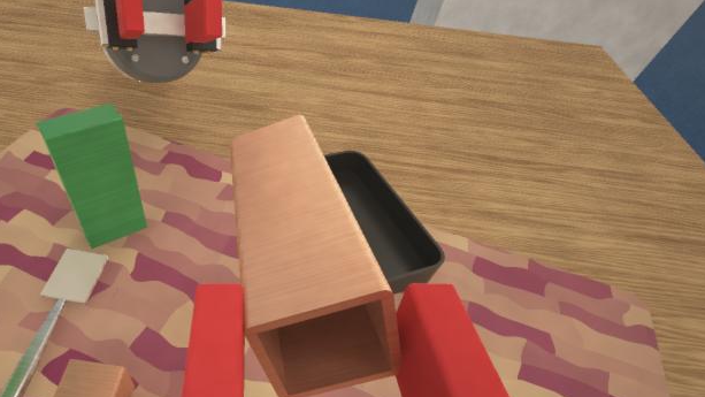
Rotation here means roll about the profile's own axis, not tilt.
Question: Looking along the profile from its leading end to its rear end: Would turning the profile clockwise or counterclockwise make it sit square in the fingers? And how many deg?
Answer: 18° counterclockwise
